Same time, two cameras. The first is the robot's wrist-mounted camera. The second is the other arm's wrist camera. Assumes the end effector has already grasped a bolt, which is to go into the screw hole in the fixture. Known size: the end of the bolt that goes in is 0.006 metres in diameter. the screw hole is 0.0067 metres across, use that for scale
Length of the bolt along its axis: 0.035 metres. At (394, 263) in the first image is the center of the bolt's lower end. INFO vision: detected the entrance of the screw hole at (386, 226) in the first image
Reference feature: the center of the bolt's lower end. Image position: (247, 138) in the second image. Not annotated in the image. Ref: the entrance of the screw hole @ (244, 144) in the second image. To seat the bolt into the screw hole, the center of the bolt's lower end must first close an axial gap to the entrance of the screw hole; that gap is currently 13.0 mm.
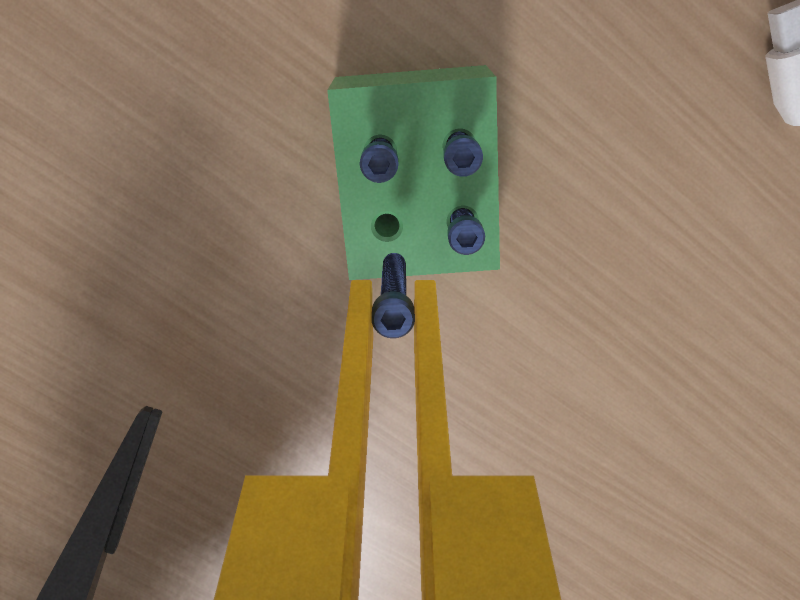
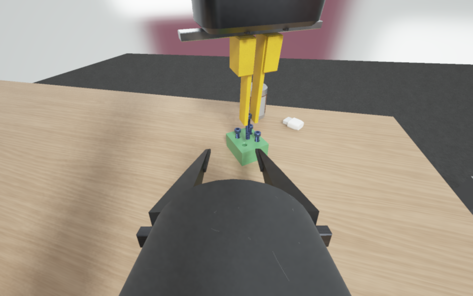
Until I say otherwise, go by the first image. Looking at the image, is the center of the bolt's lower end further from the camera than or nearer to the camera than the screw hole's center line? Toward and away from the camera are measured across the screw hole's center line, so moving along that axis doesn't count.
Further
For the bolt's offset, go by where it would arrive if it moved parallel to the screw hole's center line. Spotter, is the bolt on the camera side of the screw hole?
No
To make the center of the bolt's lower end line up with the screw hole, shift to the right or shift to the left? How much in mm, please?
2 mm left
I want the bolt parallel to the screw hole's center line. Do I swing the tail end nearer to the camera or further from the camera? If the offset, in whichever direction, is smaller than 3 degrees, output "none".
none
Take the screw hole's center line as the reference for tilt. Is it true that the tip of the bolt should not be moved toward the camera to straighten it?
No
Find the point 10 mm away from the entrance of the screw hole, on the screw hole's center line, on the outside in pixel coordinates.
(386, 239)
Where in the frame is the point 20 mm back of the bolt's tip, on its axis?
(393, 292)
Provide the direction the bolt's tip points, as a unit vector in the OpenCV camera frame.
[0.00, -0.39, 0.92]
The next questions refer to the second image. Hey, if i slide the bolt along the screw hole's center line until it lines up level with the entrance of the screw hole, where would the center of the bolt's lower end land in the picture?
(247, 146)
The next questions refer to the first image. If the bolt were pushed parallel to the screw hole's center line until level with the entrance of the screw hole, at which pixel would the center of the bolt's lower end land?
(394, 245)
